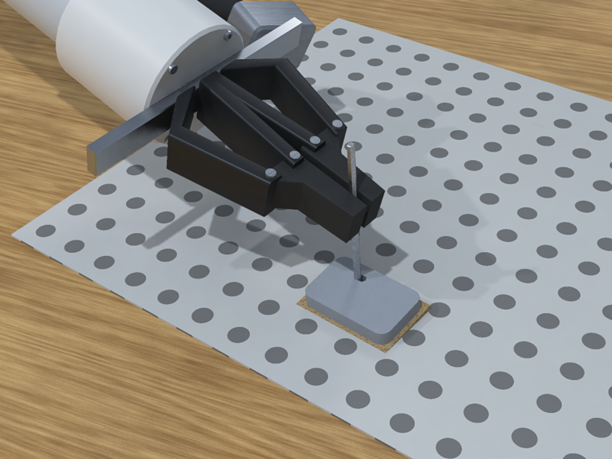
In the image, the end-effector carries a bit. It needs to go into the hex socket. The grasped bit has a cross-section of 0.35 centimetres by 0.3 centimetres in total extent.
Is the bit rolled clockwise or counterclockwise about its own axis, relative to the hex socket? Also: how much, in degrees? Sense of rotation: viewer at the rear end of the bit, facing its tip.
Can't tell exactly from this view: somewhere between 35° clockwise and 7° counterclockwise. I'd look again from closer, or from another side.
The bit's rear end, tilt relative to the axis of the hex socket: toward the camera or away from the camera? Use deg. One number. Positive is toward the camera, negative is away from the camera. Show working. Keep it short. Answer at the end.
If it were straight, the bit would be seen about 44° from end-on
It's seen about 46° from end-on
Its rear end leans 46 - 44 = 2° away from the camera, so its tip points toward the camera
So: -2
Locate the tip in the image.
(357, 277)
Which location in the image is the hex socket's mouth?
(362, 278)
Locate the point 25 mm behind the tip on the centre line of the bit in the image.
(355, 236)
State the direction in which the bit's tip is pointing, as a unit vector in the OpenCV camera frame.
[0.07, 0.75, 0.65]
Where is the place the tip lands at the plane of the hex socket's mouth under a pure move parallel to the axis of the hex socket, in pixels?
(357, 277)
